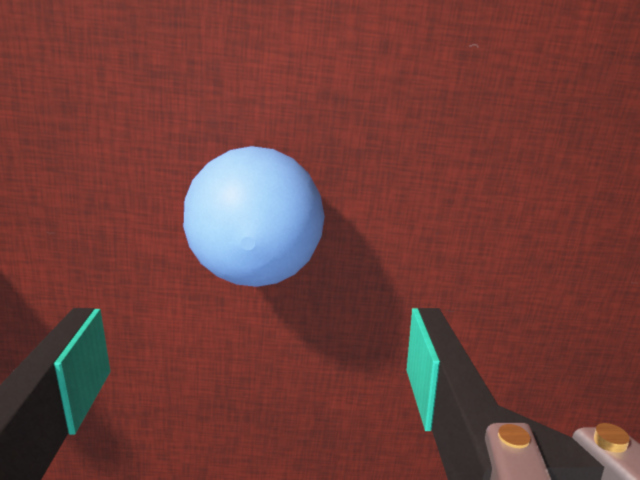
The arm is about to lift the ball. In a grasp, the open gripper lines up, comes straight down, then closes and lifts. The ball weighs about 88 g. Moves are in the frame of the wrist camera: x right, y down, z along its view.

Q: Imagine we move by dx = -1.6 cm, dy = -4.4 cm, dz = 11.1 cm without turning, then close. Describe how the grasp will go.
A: It's held firmly, and lifts cleanly.

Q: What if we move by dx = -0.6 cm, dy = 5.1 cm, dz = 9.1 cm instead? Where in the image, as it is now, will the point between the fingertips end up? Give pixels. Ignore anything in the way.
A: [271, 421]

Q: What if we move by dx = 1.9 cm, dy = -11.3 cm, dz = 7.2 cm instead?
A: [332, 1]

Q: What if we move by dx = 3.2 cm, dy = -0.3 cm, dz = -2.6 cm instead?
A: [413, 348]
